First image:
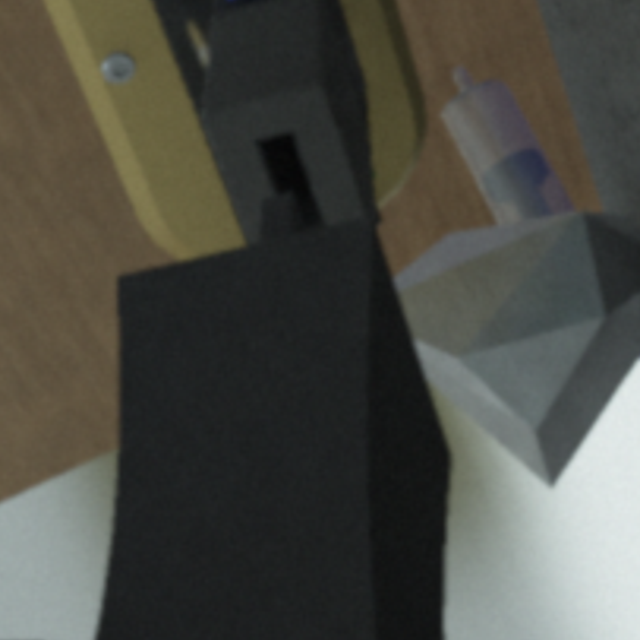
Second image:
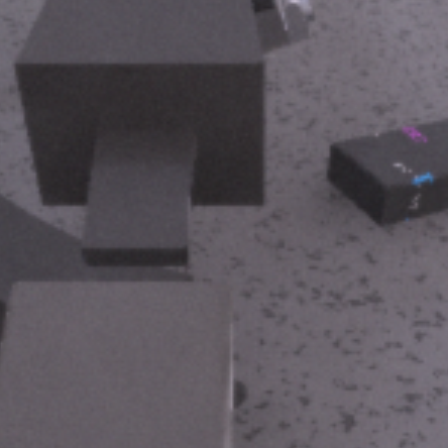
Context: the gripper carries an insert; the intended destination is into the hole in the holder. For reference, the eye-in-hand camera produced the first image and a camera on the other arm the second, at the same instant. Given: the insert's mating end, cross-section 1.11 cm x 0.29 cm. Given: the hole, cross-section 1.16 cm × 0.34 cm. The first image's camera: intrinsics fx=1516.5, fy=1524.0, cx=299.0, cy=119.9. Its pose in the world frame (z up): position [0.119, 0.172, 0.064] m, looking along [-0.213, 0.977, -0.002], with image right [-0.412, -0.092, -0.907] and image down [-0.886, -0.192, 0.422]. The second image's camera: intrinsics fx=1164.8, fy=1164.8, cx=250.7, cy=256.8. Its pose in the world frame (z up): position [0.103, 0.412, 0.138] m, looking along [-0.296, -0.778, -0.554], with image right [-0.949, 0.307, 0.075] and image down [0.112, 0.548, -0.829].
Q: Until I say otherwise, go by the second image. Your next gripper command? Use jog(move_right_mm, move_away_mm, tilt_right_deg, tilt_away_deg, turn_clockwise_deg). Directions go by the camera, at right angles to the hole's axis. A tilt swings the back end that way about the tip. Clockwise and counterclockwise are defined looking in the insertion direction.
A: jog(-0.1, -0.1, 0, 1, 0)

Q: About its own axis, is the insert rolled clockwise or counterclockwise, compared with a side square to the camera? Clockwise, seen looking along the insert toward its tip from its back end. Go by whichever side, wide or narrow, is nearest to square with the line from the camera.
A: Clockwise

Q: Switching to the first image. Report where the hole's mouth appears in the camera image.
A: (292, 184)

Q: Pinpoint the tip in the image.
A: (293, 238)

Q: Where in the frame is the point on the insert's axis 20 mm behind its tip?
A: (290, 379)

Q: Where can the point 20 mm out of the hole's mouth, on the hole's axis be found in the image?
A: (291, 311)

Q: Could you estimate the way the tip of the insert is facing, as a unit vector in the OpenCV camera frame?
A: [0.01, -0.53, 0.85]

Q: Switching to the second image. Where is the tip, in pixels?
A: (134, 257)

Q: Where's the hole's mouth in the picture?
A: (126, 322)

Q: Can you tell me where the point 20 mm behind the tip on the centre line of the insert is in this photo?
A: (147, 131)

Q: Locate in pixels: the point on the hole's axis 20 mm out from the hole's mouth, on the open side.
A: (141, 184)

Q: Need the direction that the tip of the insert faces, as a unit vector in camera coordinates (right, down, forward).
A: [-0.01, 0.74, -0.68]

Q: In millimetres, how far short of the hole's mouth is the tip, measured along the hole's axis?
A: 9.0 mm

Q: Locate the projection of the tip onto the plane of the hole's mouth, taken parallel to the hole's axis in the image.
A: (127, 323)

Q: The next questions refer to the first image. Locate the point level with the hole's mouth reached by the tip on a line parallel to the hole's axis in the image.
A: (294, 184)
